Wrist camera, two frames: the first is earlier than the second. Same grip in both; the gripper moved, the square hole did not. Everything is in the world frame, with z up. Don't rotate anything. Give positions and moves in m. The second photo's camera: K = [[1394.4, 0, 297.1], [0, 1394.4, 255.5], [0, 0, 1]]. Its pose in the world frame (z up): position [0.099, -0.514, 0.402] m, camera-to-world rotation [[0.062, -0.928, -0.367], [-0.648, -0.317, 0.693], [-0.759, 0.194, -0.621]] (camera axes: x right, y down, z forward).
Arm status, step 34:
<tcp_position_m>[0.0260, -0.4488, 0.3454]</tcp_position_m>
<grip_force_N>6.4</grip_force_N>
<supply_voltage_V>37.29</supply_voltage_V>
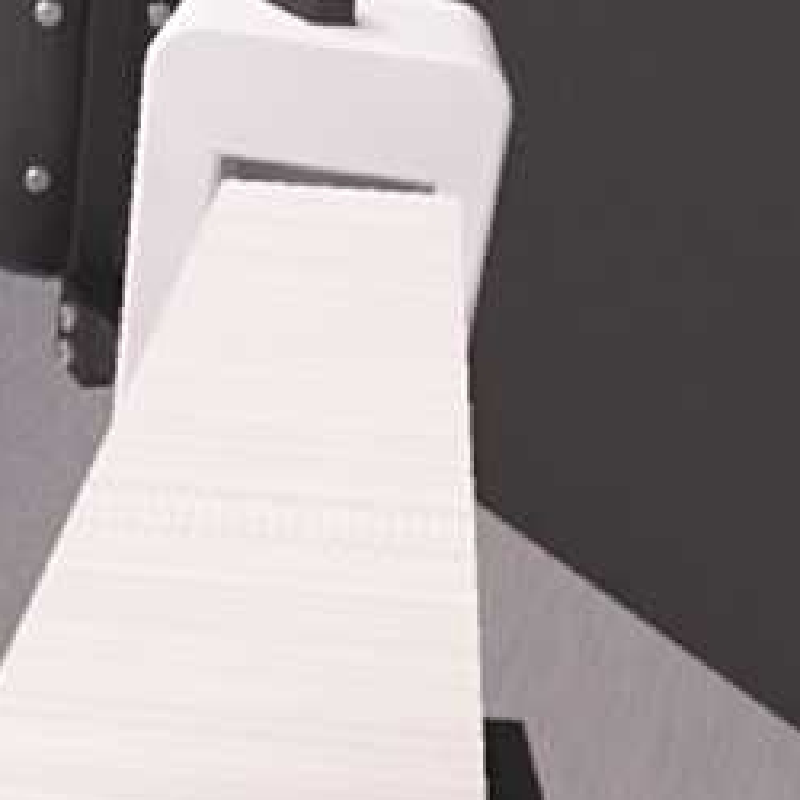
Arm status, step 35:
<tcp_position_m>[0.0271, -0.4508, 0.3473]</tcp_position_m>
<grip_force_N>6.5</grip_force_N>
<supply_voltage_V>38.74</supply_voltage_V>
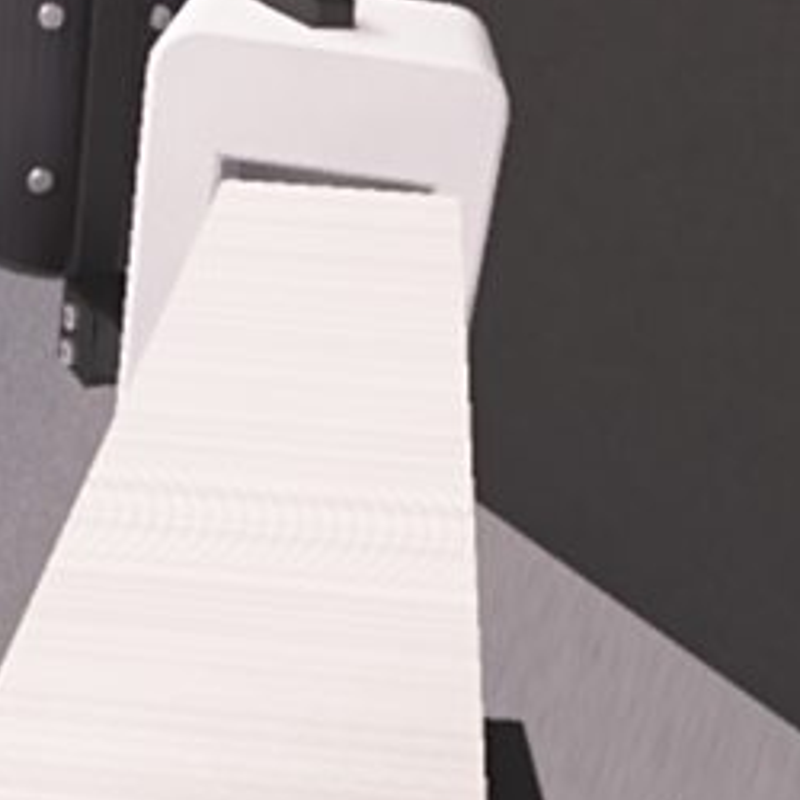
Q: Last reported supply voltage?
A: 38.74 V
